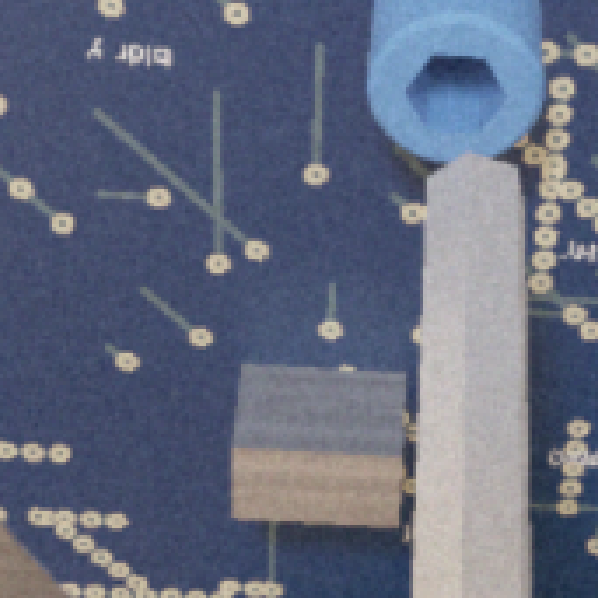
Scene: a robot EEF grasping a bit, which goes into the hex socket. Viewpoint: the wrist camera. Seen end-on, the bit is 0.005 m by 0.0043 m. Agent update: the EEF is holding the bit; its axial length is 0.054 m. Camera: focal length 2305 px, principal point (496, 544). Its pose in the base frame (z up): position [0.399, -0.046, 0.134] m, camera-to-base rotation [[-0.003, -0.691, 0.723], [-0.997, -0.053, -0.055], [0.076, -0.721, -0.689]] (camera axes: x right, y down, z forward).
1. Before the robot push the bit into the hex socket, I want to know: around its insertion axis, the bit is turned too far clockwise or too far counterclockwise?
Too far clockwise
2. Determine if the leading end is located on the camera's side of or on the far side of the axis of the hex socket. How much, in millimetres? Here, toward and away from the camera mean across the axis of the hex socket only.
0.4 mm to the far side
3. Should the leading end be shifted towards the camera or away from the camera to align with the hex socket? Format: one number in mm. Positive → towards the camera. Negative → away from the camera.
0.4
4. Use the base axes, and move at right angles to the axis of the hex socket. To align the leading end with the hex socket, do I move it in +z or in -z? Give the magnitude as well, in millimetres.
0.4 mm +z
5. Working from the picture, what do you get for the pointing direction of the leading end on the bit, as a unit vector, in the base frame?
[1.00, 0.00, 0.02]
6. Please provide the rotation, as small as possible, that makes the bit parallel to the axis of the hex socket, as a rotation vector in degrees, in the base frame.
[0, 1, 0]
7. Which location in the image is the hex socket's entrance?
(455, 94)
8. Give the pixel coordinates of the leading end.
(476, 190)
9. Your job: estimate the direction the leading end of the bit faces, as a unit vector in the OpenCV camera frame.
[0.00, -0.70, 0.71]
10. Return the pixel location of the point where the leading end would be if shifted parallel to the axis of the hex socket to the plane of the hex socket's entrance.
(476, 102)
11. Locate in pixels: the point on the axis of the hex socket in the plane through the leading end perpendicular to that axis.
(454, 182)
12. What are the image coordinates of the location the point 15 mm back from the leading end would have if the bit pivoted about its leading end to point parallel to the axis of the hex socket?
(474, 391)
